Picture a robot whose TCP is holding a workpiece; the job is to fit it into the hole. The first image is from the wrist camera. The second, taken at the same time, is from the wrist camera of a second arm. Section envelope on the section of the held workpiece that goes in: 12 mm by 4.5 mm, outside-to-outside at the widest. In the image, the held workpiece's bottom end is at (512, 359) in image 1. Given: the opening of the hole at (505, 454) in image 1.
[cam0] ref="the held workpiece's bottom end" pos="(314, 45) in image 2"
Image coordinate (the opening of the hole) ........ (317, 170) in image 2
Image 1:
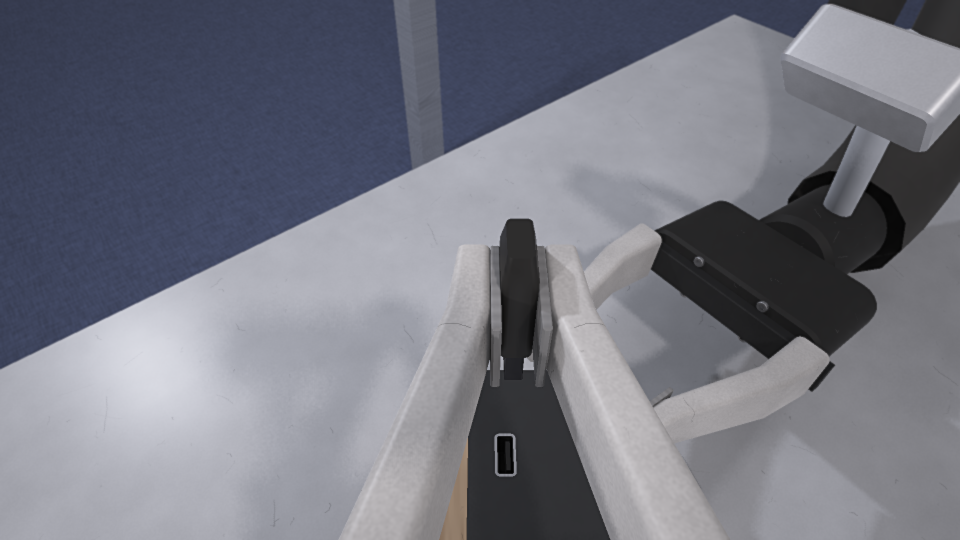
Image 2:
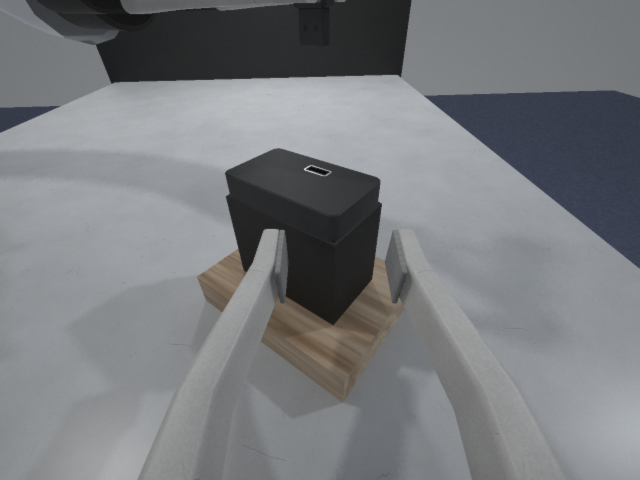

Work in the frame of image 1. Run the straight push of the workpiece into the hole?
Yes. It's lined up and straight, so push it straight in.
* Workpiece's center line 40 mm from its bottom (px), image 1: (519, 248)
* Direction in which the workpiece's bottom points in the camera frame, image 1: [0.00, 0.68, 0.74]
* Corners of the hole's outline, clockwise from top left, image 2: (304, 169), (311, 165), (330, 172), (324, 175)
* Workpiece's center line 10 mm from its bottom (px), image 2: (313, 14)
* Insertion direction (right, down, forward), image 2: [0.02, 0.78, 0.62]
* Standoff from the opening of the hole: 54.9 mm
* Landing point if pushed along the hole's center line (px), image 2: (317, 170)
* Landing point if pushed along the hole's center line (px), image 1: (505, 454)
